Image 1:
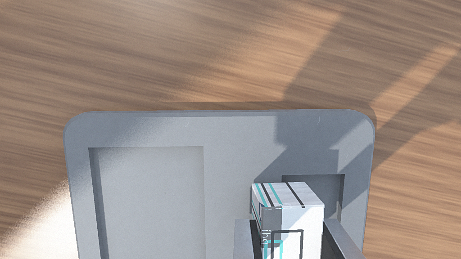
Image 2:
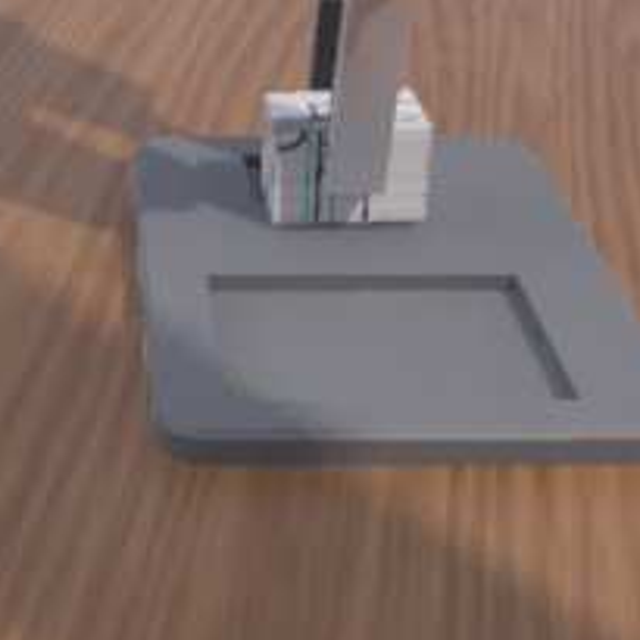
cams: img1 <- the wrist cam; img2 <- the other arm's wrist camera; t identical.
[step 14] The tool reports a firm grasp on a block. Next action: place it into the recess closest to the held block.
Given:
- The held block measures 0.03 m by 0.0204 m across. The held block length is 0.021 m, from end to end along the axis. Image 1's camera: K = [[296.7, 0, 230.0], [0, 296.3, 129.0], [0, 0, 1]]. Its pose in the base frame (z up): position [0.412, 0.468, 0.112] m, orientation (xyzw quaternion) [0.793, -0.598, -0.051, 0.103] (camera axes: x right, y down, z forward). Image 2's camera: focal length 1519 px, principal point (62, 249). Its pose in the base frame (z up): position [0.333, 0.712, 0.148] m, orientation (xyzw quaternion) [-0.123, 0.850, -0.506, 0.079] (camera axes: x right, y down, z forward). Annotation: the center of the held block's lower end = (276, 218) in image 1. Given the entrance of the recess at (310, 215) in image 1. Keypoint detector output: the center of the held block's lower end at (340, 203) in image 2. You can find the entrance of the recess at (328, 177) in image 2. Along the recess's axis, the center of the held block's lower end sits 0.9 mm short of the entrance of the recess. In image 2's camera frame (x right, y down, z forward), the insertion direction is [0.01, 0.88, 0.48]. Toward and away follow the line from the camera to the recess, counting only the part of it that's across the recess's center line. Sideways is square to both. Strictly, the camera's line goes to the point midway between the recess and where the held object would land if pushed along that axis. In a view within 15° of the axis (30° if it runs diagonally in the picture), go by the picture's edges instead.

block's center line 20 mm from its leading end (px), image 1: (291, 248)

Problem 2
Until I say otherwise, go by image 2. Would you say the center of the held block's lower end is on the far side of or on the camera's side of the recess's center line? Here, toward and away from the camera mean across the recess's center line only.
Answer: camera's side

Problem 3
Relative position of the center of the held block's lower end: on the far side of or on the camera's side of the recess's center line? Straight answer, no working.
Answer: camera's side
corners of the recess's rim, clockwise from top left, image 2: (242, 153), (398, 153), (420, 203), (253, 204)
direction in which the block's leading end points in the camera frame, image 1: [-0.08, -0.20, 0.98]
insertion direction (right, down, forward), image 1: [-0.04, -0.22, 0.97]
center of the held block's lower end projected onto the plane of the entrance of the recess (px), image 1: (276, 217)

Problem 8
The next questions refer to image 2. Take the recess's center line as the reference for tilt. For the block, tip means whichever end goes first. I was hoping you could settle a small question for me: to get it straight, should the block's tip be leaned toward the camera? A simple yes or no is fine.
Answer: No

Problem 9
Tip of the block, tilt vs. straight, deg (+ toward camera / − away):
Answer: 2°
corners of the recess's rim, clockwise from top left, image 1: (281, 175), (344, 174), (337, 252), (278, 253)
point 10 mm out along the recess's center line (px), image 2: (332, 135)

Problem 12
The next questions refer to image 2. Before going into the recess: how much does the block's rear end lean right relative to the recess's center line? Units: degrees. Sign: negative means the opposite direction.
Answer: -2

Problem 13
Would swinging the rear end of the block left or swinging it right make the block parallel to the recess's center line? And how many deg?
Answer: right, 2°

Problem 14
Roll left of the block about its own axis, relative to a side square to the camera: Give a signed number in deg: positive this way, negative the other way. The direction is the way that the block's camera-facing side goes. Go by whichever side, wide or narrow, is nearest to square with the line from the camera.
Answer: -10
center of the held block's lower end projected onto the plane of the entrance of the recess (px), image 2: (340, 207)

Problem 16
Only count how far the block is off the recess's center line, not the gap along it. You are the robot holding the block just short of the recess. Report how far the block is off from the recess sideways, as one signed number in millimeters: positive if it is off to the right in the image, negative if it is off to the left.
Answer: +3.0 mm

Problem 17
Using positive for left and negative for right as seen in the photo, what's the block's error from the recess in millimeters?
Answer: -3.0 mm

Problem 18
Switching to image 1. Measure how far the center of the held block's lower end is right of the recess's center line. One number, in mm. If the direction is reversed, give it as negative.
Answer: -12.5
